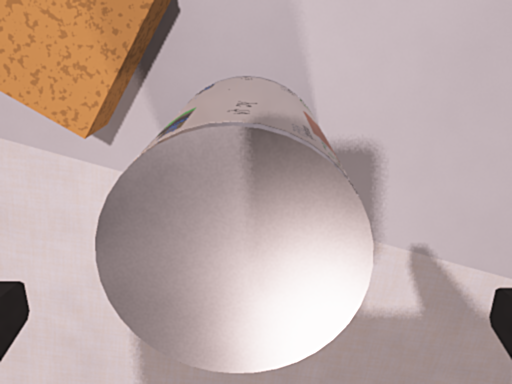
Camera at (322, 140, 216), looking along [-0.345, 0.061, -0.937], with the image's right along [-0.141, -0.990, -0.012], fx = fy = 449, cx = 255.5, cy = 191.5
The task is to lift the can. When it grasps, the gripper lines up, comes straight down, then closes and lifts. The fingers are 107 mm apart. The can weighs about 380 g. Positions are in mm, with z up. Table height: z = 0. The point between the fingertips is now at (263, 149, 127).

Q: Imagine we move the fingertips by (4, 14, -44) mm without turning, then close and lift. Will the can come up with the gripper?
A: Yes

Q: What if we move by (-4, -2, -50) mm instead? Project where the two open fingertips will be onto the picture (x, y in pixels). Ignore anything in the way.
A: (110, 221) and (427, 224)

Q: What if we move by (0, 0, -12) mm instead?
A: (50, 268) and (469, 274)
